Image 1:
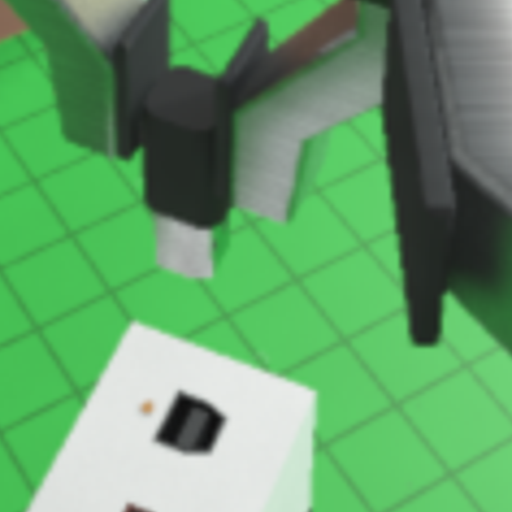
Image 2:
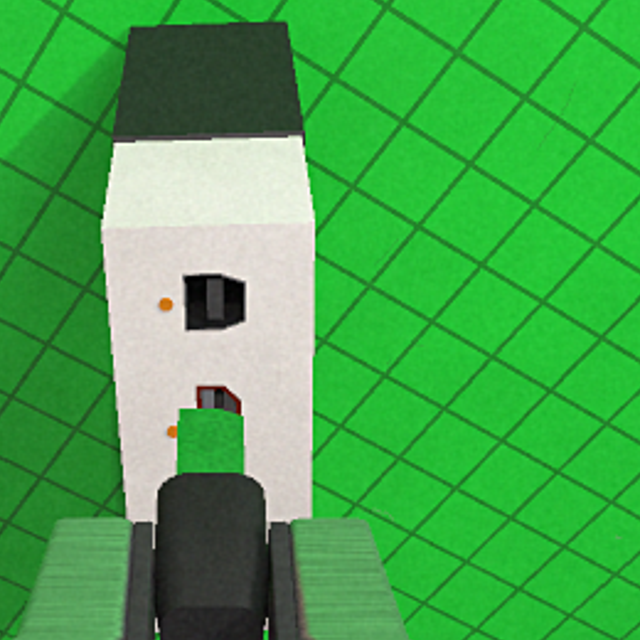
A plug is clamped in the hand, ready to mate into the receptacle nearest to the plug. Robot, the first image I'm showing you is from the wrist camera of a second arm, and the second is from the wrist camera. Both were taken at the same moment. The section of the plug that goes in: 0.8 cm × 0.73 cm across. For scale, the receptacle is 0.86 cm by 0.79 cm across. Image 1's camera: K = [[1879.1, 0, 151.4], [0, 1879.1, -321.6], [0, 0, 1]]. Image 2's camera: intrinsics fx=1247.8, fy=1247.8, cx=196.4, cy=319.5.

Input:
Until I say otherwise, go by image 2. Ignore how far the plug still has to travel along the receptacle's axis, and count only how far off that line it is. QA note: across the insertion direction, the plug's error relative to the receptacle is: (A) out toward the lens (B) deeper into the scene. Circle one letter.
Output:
A
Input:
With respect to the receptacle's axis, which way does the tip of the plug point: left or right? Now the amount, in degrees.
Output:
0°
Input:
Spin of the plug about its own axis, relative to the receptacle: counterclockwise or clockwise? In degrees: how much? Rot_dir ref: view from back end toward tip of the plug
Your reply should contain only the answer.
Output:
clockwise, 2°
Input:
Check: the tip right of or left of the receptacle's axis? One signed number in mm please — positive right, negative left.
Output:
-0.6
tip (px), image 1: [195, 252]
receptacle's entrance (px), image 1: [192, 425]
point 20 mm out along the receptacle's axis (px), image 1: [191, 334]
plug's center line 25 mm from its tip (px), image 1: [191, 124]
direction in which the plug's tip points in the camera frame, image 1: [0.04, 0.80, 0.59]
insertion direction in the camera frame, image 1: [0.02, 0.83, 0.56]
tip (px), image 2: [210, 434]
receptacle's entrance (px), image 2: [214, 302]
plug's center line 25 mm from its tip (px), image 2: [211, 599]
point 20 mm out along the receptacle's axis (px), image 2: [215, 385]
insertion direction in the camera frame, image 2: [0.01, -0.53, 0.85]
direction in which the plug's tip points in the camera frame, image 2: [0.01, -0.57, 0.82]
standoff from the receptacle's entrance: 33.3 mm
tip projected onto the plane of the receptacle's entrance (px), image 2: [210, 286]
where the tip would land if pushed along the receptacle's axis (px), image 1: [196, 409]
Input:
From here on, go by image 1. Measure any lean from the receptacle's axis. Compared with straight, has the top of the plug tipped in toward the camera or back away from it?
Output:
It has tipped 2 degrees in toward the camera.
